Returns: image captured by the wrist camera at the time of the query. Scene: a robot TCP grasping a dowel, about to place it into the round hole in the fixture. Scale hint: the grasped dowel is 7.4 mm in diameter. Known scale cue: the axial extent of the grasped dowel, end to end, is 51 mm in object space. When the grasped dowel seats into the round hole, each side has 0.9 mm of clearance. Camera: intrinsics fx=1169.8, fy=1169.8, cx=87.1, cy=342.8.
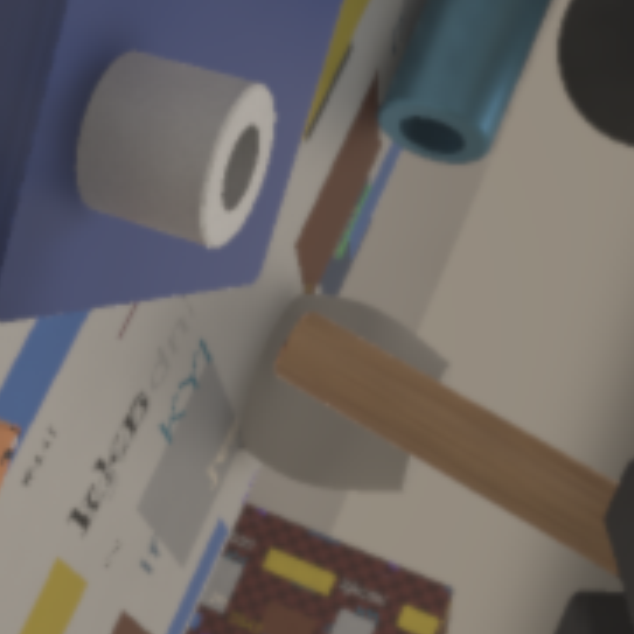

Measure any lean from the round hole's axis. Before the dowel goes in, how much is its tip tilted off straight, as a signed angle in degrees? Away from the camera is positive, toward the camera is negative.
-4°
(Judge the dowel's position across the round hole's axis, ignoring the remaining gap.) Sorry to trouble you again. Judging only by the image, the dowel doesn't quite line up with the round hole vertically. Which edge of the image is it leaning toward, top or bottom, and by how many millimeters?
Bottom, 15.0 mm
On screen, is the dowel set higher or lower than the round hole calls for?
lower
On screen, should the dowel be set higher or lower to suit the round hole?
higher
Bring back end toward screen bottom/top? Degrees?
Toward screen top, 11°
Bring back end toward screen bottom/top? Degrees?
Toward screen top, 11°
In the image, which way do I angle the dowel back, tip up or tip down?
Tip down
